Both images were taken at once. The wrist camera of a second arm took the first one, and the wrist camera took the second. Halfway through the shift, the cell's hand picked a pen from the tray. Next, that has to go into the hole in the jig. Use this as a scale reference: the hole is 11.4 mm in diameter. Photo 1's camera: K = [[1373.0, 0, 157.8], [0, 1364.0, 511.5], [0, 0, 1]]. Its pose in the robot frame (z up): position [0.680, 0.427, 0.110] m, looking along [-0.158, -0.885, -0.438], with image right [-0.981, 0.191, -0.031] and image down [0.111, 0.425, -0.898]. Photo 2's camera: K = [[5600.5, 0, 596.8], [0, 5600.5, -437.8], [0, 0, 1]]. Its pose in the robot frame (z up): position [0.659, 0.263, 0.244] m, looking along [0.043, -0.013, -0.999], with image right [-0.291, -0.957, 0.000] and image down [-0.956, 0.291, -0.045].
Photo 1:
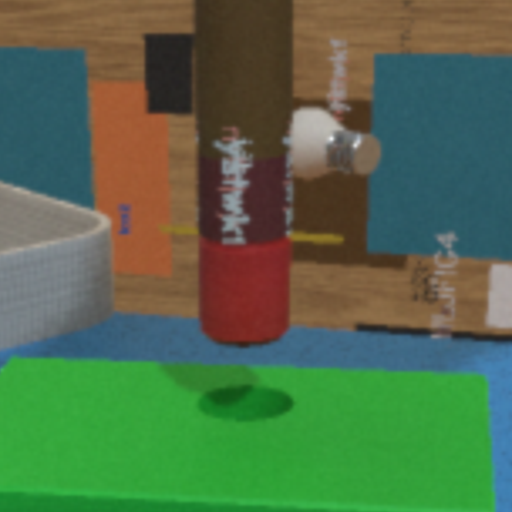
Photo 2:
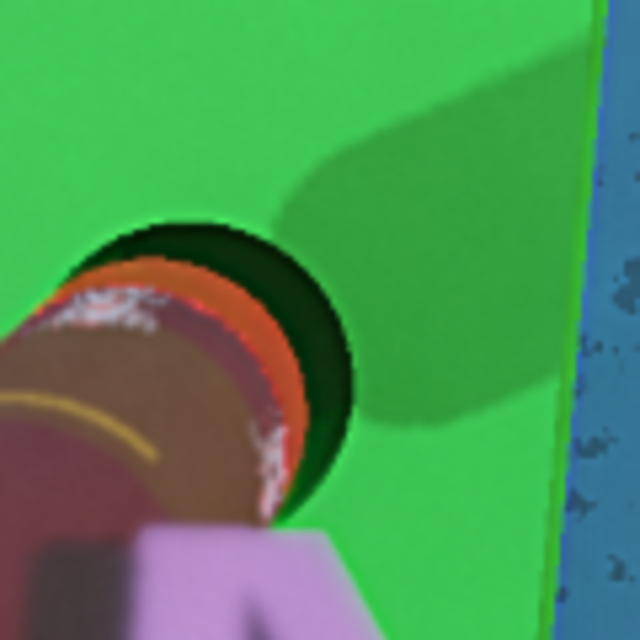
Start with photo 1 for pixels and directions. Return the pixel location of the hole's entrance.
[245, 402]
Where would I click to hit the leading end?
[244, 335]
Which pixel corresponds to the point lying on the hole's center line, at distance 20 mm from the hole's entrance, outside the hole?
[244, 234]
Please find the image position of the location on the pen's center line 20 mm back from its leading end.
[244, 158]
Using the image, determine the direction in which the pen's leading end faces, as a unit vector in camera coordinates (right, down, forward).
[0.03, 0.90, 0.44]
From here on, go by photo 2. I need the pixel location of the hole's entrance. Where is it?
[188, 386]
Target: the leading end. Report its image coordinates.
[152, 412]
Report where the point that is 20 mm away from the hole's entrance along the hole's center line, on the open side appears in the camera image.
[141, 453]
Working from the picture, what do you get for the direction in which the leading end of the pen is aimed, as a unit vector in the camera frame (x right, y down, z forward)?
[0.00, 0.04, 1.00]
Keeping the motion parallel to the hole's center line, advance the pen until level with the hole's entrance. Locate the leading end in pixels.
[172, 386]
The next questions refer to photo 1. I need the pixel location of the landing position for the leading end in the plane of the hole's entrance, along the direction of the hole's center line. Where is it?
[245, 404]
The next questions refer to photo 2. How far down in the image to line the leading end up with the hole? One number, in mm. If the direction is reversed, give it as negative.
0.0
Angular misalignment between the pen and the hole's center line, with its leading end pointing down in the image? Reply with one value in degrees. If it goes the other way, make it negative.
0
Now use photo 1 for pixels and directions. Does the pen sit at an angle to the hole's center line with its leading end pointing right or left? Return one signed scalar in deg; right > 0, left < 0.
0
